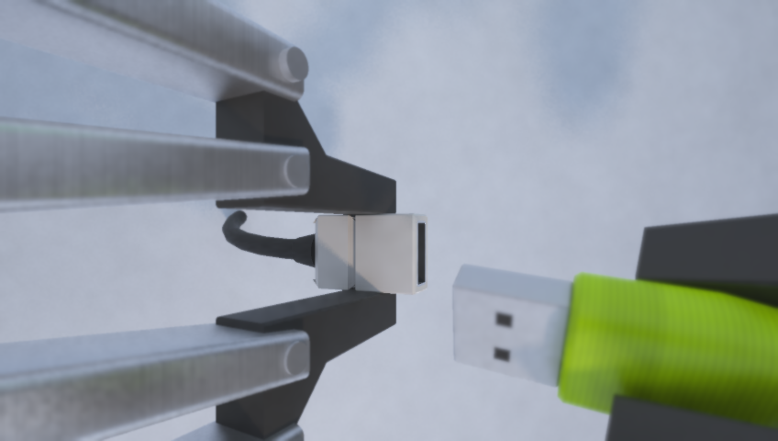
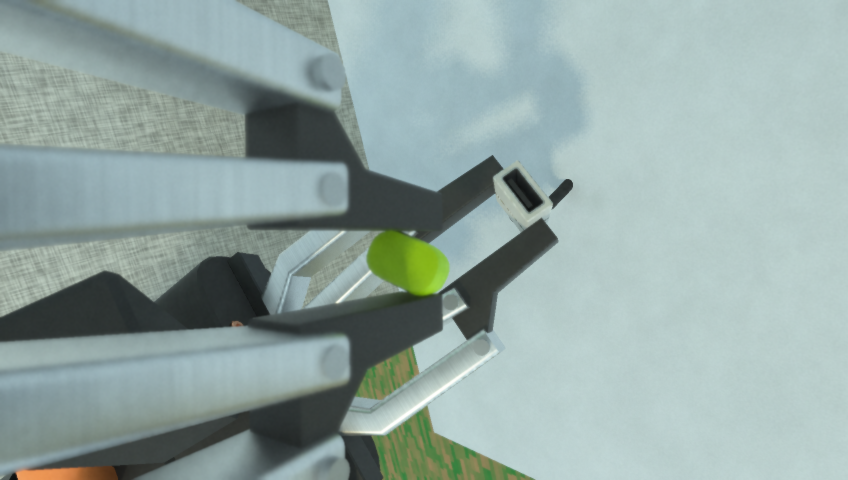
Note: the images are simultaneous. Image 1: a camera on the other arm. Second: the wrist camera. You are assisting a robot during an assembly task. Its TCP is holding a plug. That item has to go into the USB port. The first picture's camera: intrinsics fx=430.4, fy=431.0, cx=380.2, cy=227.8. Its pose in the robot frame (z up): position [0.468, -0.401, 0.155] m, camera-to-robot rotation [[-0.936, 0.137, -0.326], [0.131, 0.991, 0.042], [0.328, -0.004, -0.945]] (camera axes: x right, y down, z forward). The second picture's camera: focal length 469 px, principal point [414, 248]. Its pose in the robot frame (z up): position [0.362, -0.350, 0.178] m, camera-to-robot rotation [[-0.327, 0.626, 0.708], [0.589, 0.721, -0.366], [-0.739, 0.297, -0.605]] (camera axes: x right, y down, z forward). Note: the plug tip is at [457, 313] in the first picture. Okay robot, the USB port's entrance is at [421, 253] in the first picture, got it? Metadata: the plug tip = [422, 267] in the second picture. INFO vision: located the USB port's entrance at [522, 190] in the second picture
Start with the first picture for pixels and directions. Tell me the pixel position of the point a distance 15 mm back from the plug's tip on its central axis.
[596, 342]
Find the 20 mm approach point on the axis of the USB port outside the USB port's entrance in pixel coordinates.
[523, 255]
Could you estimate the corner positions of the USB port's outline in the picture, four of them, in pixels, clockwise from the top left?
[417, 222], [425, 222], [425, 282], [417, 284]
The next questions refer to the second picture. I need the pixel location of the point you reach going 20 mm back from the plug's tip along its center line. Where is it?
[410, 263]
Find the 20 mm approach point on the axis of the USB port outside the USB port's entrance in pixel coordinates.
[523, 164]
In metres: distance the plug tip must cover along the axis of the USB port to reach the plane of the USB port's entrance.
0.0157 m
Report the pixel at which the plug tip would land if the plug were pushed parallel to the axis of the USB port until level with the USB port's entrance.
[433, 275]
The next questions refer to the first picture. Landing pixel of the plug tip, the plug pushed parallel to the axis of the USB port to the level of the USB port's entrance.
[342, 304]
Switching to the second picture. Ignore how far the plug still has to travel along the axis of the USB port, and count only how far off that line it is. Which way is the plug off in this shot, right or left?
It's off to the left.
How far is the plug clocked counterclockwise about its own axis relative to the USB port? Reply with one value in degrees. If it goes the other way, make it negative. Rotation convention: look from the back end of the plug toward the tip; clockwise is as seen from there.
31
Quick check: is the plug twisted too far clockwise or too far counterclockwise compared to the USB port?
counterclockwise
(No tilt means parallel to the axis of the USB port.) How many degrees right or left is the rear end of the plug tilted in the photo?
5° right.
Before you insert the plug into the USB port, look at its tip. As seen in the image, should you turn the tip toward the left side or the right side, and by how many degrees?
The right side, 5 degrees
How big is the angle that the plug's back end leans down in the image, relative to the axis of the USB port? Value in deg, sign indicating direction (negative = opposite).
6
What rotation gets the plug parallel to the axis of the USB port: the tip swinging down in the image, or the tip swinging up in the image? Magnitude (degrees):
6° down
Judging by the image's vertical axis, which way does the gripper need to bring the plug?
Up
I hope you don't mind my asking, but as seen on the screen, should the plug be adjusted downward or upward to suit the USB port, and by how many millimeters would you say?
Upward, 22.6 mm
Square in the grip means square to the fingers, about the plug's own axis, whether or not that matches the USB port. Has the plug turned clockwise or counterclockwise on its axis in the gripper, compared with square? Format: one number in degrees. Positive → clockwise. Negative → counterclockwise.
24
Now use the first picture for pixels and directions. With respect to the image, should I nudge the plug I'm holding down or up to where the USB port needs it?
up
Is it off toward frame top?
No
